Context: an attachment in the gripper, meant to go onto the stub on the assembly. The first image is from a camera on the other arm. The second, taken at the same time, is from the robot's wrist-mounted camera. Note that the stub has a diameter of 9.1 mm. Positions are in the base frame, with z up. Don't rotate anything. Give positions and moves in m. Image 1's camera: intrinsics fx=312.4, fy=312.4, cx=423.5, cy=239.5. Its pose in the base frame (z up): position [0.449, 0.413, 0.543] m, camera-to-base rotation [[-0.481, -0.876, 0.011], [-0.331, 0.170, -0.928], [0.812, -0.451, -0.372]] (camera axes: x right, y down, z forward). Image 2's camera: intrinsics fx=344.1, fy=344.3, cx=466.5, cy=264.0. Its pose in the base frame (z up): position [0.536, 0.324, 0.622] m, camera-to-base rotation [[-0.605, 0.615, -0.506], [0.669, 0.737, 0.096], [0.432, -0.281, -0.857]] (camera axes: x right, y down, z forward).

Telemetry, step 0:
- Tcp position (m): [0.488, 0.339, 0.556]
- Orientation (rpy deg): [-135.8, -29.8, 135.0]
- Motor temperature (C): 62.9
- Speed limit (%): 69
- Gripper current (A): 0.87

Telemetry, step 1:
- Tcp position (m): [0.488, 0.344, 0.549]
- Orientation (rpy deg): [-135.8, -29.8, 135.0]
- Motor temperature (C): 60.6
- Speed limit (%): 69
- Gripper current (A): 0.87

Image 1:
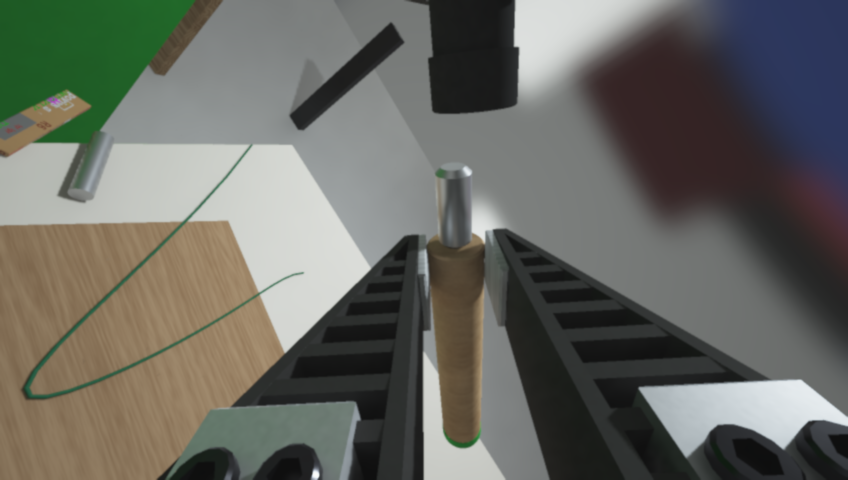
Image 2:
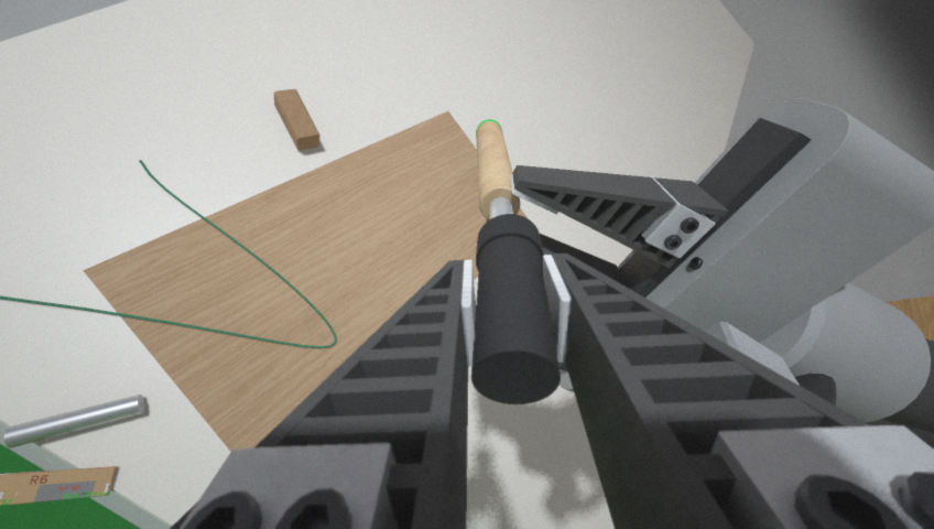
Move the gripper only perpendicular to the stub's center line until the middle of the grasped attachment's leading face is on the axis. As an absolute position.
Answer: [0.489, 0.348, 0.545]

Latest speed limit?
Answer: 69%

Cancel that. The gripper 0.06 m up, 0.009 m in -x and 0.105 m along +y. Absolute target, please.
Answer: [0.479, 0.449, 0.609]
